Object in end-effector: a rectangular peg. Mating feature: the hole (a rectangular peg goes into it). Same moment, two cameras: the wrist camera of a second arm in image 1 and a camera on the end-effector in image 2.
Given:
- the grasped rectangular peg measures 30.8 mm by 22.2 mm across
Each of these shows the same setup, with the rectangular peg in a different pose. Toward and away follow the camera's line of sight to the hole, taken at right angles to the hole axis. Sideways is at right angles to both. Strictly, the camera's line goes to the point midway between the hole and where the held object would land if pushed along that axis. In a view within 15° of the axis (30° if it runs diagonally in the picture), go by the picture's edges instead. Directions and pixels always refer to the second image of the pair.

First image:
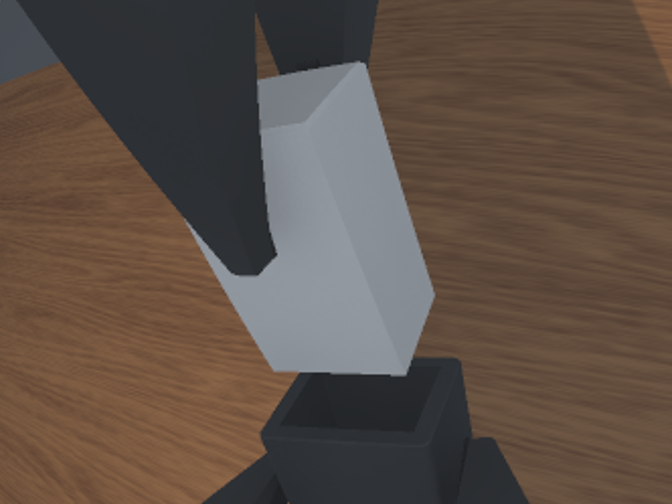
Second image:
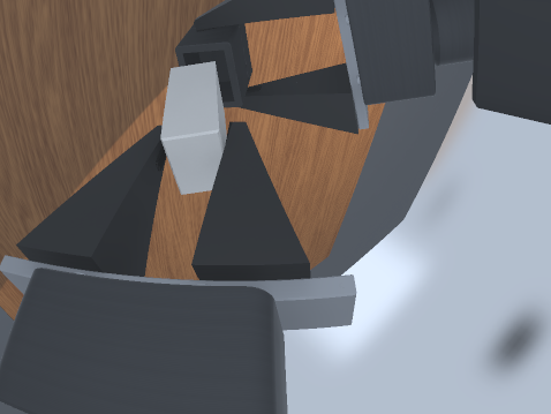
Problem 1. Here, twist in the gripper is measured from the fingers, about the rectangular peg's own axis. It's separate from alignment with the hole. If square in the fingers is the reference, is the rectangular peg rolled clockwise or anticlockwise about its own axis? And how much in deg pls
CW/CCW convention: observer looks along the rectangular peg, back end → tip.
0°
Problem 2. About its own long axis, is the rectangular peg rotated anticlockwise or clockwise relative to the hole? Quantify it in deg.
clockwise, 3°
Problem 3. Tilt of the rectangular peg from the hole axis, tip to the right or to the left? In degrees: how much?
left, 13°
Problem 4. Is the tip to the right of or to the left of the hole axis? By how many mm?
left, 2.1 mm
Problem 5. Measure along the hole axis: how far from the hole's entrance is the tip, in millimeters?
14.9 mm

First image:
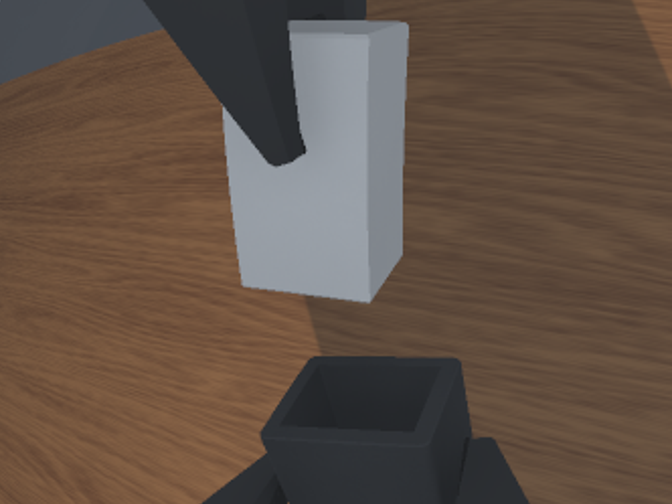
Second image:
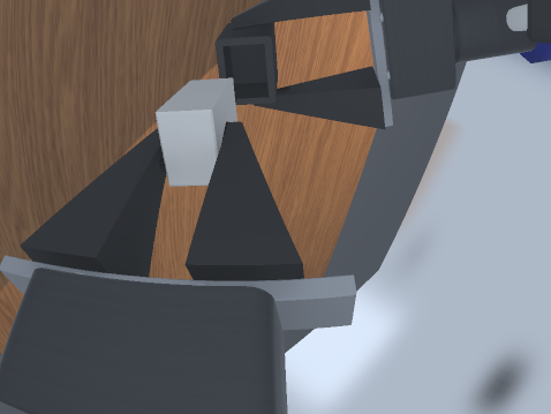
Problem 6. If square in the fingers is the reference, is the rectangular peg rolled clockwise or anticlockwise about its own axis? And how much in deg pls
0°
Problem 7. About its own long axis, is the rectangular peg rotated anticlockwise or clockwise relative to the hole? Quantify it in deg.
0°
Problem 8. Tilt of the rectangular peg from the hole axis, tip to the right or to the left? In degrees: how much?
right, 3°
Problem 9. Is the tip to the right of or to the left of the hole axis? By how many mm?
left, 9.6 mm
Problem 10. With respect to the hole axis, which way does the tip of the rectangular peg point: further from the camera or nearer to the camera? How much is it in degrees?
further, 9°
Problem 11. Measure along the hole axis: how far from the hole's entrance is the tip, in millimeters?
23.2 mm

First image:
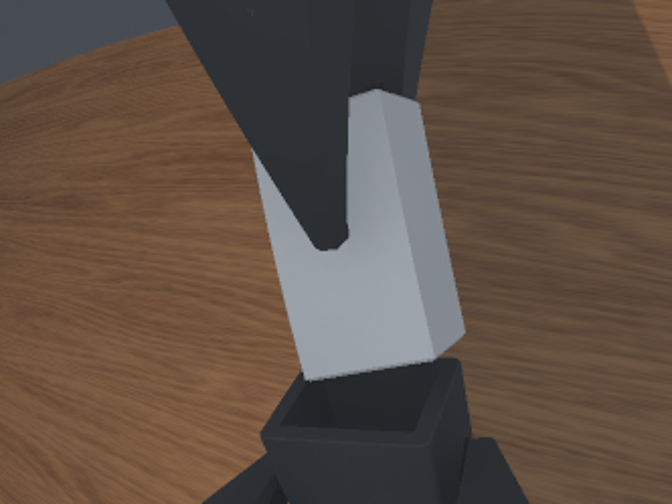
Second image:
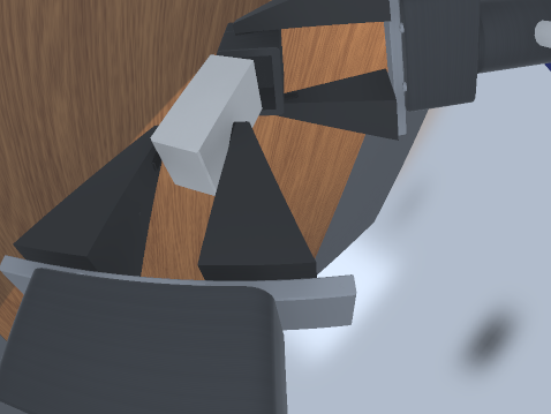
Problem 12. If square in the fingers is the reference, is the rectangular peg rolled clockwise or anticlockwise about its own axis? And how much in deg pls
anticlockwise, 2°
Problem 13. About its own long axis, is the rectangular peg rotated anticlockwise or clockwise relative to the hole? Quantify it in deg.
0°
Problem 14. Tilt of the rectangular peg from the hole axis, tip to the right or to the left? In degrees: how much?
right, 16°
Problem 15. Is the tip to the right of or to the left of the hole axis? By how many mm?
left, 7.1 mm
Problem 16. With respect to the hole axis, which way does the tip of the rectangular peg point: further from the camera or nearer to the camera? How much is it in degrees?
nearer, 15°
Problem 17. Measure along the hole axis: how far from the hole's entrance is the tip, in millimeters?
6.1 mm

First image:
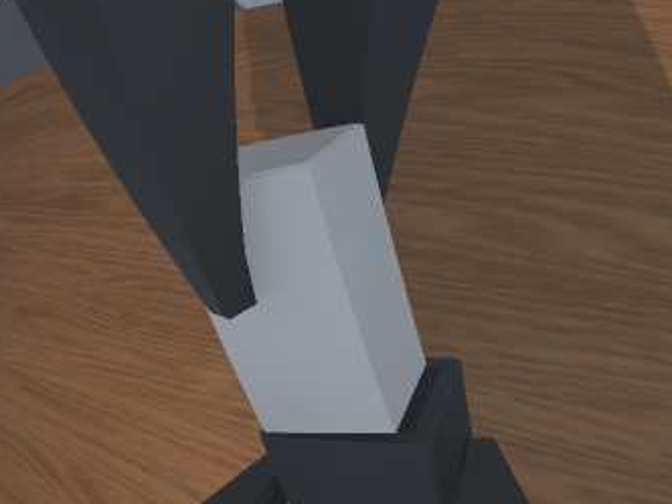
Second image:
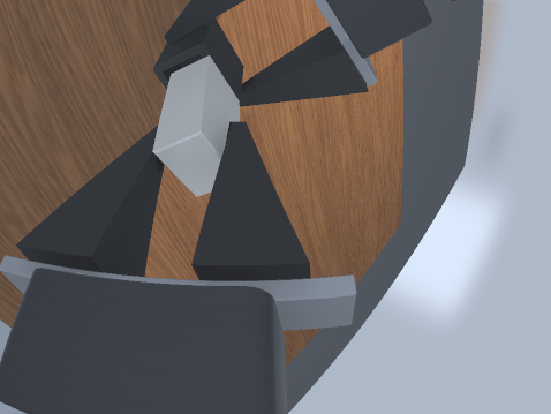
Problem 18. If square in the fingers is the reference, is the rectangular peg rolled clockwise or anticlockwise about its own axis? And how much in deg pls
anticlockwise, 20°
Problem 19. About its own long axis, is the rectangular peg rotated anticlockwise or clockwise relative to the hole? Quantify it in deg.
clockwise, 1°
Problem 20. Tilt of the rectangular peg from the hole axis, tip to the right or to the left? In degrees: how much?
left, 4°
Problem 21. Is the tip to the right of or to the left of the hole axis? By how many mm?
right, 4.5 mm
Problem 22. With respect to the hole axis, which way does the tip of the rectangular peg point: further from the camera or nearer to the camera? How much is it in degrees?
nearer, 1°
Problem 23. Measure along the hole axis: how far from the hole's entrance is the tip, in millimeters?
3.0 mm
